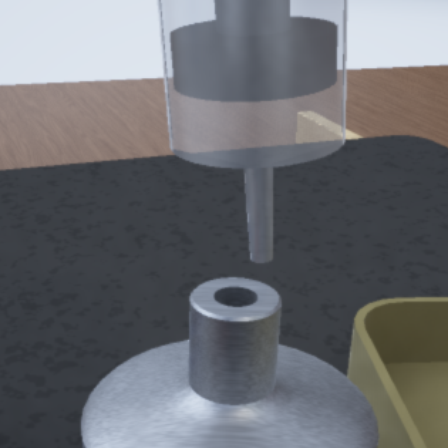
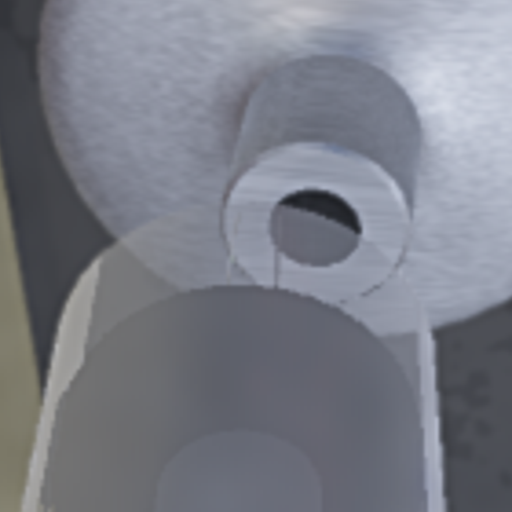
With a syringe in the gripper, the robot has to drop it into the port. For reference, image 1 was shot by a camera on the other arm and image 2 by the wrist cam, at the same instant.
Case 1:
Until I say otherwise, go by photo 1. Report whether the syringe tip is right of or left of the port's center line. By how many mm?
Right, 3.3 mm
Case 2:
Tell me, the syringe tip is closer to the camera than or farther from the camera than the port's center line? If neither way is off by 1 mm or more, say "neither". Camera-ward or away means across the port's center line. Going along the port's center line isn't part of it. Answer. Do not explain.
Closer
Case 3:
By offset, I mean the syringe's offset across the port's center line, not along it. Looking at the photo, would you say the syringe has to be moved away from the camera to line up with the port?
Yes
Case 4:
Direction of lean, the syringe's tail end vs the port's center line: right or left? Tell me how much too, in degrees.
Left, 5 deg
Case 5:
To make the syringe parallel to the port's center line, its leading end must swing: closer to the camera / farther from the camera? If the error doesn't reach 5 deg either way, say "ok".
ok
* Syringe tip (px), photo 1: (261, 258)
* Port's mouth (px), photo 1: (235, 296)
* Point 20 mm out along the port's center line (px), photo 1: (241, 163)
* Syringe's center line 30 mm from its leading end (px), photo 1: (253, 25)
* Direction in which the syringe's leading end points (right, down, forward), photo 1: [0.05, 0.89, 0.46]
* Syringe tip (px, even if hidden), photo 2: (257, 224)
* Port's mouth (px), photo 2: (315, 228)
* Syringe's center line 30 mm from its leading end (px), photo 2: (239, 501)
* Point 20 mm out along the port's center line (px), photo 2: (283, 389)
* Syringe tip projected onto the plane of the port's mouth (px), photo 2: (272, 162)
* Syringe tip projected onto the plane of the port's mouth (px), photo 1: (258, 314)
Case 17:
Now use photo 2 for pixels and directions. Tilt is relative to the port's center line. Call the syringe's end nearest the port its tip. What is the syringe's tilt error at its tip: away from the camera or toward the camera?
The tip is off by 2° away from the camera.
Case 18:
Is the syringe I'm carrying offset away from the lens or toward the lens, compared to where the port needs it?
It's offset toward the lens.
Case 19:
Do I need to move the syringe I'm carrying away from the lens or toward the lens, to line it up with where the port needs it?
I need to move it away from the lens.
